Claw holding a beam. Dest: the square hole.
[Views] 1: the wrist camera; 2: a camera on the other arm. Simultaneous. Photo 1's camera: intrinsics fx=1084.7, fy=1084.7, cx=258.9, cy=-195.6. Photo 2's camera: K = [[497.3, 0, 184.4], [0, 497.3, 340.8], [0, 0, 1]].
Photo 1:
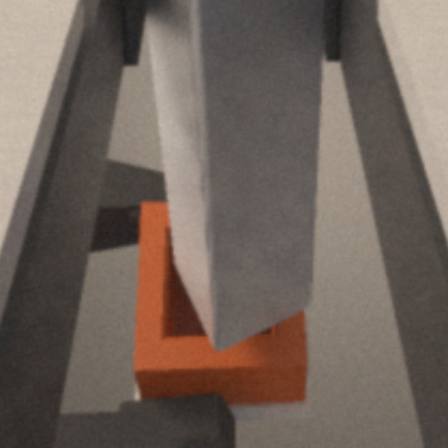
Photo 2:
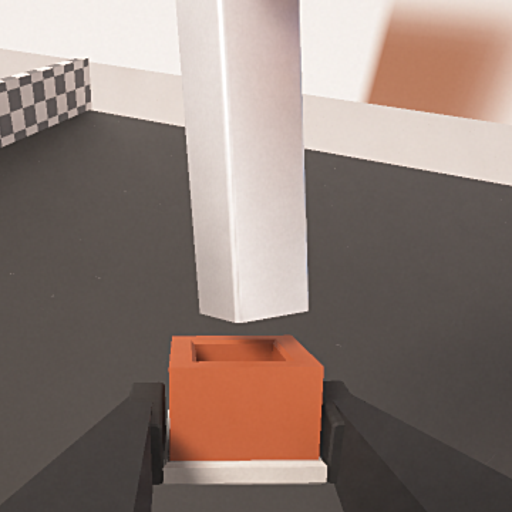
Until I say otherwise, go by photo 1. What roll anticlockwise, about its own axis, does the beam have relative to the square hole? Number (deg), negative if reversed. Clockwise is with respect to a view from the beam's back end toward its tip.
+24.7

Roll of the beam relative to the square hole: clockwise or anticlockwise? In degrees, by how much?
24.7° anticlockwise

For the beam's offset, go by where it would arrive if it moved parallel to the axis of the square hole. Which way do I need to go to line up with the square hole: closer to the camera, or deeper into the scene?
Deeper into the scene.

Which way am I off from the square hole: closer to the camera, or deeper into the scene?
Closer to the camera.

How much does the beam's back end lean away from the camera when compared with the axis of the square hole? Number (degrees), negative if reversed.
+4.4

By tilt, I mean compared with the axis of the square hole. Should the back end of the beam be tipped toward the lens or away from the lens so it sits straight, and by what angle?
Toward the lens, 4.4°

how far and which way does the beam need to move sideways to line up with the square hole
4.2 mm left

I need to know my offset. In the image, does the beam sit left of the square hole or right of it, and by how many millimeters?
Right of it, 4.2 mm

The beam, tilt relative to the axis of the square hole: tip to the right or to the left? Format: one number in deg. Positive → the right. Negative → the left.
+0.2
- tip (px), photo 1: [242, 280]
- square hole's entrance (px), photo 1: [220, 279]
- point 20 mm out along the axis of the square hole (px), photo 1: [217, 234]
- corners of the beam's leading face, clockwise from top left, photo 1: [172, 258], [265, 214], [314, 304], [216, 354]
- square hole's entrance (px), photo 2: [238, 349]
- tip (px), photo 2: [252, 311]
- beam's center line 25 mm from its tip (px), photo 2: [246, 206]
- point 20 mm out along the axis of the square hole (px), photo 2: [239, 265]
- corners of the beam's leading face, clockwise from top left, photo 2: [197, 312], [263, 302], [311, 310], [238, 323]
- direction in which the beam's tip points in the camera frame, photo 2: [0.08, 0.97, 0.22]
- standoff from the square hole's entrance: 8.5 mm
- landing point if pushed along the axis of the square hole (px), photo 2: [251, 345]
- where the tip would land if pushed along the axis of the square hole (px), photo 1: [242, 298]
